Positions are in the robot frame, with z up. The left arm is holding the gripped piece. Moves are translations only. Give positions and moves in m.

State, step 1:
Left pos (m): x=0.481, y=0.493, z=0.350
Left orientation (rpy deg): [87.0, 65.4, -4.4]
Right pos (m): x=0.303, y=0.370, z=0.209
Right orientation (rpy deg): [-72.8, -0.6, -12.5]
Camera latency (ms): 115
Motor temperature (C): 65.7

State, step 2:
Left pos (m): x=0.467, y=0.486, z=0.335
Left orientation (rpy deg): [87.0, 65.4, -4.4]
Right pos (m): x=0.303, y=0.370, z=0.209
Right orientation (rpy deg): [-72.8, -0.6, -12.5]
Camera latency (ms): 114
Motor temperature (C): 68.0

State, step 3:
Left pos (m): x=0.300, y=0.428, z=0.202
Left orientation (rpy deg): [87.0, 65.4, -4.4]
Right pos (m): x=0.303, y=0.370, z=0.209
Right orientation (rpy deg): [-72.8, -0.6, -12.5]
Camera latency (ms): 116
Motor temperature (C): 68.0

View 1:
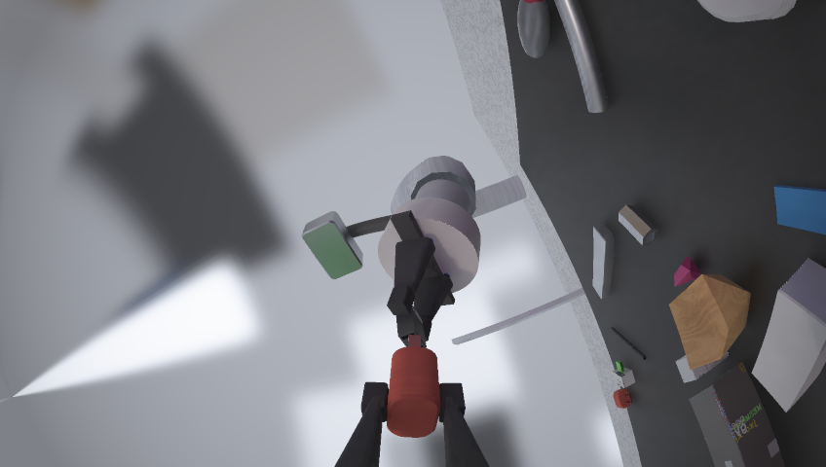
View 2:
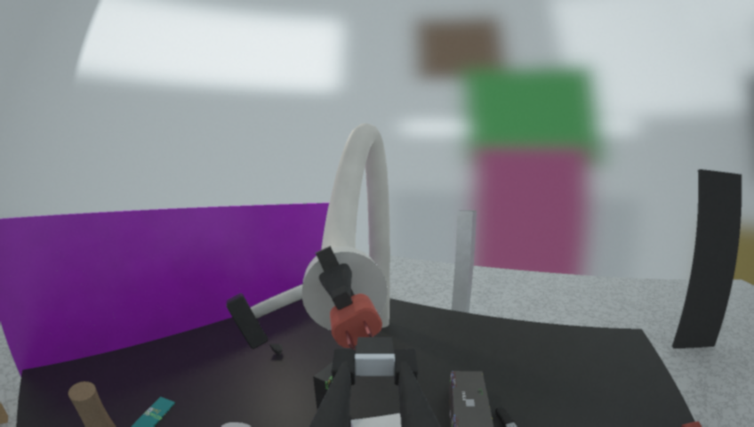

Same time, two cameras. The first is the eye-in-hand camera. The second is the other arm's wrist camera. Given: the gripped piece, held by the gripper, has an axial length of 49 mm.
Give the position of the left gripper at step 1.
x=0.481, y=0.493, z=0.350
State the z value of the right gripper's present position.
0.209 m
